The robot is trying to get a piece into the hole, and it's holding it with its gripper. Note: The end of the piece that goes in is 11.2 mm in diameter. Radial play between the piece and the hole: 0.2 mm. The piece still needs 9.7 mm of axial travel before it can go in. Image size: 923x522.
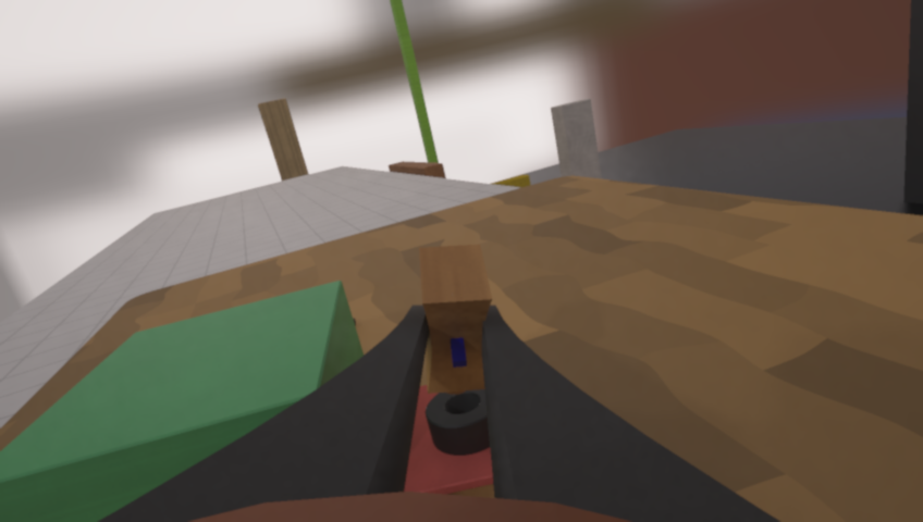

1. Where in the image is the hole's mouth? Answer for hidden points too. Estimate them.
(462, 402)

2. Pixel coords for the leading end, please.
(454, 381)

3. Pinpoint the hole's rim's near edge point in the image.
(464, 412)

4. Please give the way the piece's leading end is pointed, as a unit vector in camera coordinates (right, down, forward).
[0.00, 0.80, 0.60]

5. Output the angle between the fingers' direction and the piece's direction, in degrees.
64

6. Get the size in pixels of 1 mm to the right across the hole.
3.2

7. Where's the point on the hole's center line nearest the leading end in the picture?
(455, 375)

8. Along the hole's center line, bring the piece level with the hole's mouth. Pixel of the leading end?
(461, 408)

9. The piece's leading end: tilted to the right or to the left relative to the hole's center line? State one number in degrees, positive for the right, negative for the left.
-9

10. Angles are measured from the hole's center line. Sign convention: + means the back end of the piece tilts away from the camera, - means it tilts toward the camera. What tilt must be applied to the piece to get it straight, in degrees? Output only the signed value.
+22

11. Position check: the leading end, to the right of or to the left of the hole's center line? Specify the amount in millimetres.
0.7 mm left

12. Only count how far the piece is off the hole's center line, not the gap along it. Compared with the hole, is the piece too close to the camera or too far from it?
Too close

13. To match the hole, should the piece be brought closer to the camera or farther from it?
Farther
